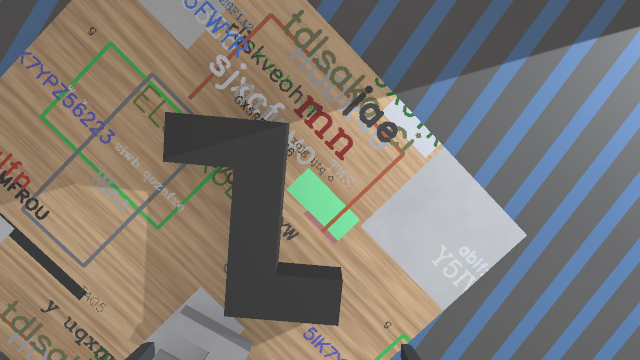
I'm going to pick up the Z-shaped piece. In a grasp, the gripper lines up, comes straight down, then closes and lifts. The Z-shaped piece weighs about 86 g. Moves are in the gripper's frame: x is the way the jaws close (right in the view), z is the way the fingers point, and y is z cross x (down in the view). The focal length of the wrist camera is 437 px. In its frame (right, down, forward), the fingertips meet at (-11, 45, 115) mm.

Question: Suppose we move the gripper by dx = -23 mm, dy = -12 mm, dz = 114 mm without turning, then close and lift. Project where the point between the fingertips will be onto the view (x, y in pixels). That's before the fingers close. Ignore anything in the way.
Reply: (253, 215)

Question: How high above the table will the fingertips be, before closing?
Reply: 19 mm

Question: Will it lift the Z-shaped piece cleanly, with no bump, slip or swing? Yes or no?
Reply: Yes

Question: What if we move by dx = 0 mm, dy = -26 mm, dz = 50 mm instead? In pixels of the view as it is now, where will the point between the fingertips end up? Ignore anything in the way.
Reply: (290, 215)

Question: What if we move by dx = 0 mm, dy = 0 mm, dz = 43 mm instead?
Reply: (288, 289)
